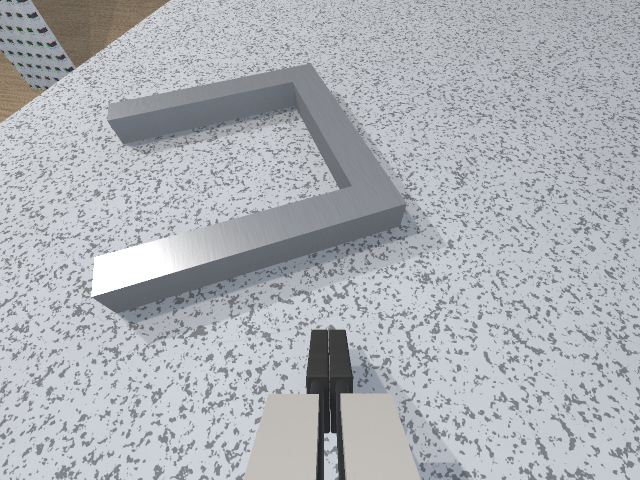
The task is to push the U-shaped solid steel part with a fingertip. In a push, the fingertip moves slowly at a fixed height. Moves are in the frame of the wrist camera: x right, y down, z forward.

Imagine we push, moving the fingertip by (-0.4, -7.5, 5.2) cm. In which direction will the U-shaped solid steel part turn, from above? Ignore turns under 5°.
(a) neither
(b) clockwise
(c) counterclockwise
c

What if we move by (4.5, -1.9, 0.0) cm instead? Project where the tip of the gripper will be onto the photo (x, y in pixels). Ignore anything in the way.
(429, 308)
